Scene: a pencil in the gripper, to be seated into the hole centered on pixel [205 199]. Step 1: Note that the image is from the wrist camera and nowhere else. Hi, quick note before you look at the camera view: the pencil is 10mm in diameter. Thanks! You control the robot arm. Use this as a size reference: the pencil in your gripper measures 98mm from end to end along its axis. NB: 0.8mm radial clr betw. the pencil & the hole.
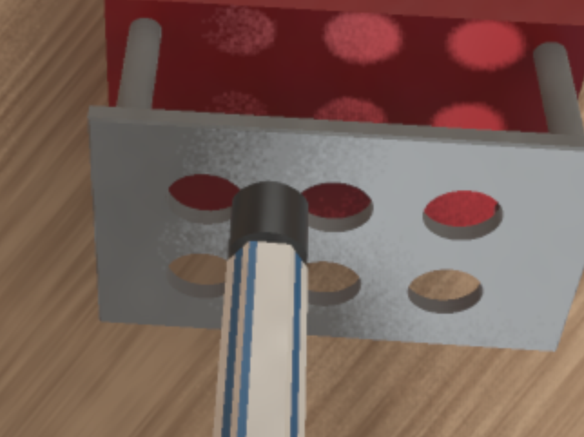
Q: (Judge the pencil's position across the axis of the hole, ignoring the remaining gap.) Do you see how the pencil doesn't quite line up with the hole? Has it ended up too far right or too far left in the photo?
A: It's ended up too far right.
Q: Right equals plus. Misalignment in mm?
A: 9.0 mm
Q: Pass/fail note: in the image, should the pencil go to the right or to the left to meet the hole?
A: To the left
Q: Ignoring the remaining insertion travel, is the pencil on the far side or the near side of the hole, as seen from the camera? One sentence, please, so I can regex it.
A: It is on the near side.
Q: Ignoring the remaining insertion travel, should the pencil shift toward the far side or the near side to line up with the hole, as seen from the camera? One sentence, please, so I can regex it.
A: It should shift toward the far side.
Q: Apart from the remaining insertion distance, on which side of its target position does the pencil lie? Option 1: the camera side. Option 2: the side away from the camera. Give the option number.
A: 1
